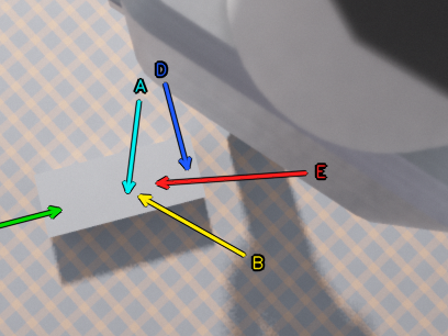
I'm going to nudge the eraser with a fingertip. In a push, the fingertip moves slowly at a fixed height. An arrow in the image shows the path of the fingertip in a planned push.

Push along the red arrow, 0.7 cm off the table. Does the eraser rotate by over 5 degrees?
No.
